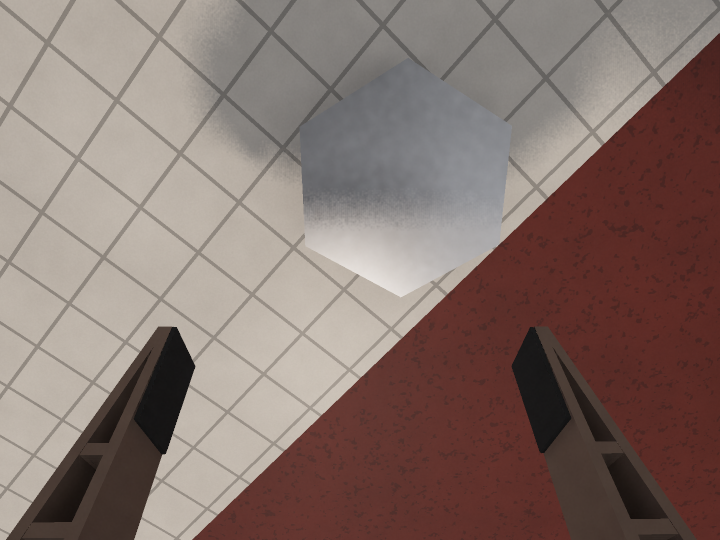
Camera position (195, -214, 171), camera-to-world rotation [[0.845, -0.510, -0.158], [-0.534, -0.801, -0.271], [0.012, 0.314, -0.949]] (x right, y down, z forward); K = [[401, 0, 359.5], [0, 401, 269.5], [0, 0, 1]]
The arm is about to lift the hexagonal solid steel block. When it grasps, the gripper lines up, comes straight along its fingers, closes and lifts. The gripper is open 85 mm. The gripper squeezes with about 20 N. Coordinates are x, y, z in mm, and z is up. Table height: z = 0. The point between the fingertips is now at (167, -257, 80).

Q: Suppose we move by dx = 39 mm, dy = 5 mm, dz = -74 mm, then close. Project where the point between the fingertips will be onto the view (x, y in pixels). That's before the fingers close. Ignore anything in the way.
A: (428, 204)

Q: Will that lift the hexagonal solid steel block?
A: No
